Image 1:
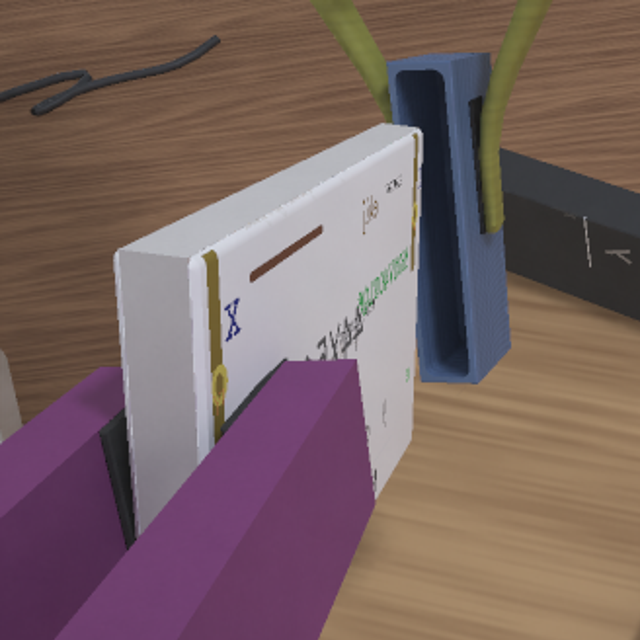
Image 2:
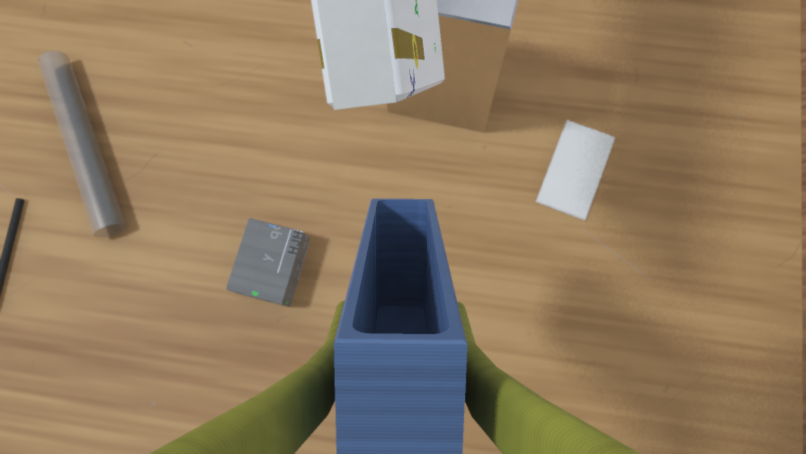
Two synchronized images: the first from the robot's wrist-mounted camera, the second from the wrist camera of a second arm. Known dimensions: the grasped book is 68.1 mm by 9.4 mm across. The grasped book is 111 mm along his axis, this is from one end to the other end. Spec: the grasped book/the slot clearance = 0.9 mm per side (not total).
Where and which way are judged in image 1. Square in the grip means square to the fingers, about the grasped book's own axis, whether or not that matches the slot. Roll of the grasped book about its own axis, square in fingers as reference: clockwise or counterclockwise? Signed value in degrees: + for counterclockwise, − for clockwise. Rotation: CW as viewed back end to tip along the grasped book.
-8.0
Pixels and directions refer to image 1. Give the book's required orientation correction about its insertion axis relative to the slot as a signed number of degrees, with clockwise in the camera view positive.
-8.0°
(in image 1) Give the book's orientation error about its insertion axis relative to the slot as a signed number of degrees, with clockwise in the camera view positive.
8.0°
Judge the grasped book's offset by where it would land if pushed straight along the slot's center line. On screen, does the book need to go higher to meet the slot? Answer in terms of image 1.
Yes
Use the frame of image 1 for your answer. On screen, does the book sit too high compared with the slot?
No
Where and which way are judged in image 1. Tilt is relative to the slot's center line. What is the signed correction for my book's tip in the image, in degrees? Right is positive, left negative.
7.8°
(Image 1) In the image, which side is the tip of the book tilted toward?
Left
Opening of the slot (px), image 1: (434, 232)
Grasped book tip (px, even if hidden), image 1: (395, 292)
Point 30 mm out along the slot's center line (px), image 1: (384, 263)
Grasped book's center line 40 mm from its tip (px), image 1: (341, 351)
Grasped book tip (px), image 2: (404, 91)
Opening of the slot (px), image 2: (401, 243)
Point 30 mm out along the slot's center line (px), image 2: (403, 61)
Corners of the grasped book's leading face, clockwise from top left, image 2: (333, 109), (408, 87), (441, 82), (398, 101)
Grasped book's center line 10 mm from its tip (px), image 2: (397, 31)
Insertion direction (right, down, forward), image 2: [-0.01, 0.96, 0.26]
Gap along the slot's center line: 25.1 mm
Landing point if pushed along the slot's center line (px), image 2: (403, 232)
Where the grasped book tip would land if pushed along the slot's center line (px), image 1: (436, 264)
